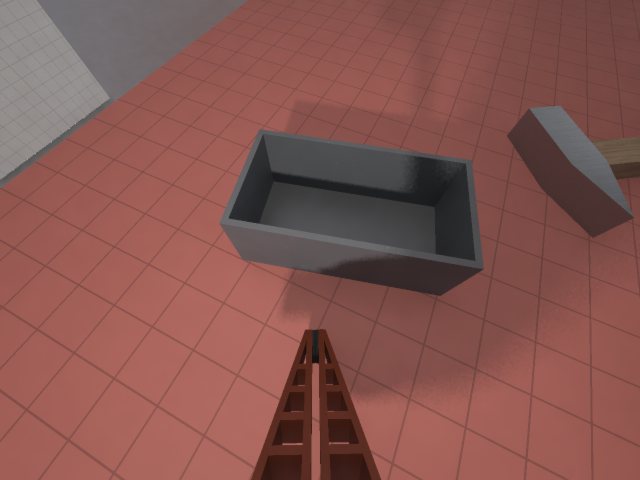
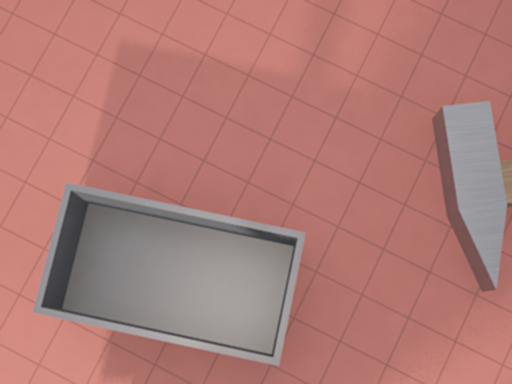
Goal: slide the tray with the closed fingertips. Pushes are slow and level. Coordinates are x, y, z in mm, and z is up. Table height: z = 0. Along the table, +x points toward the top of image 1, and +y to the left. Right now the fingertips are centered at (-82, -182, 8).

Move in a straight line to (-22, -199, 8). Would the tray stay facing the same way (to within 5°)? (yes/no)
yes

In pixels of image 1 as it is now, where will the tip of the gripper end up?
(339, 248)

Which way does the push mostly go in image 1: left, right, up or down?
up

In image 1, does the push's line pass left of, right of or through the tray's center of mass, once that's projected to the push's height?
Through it
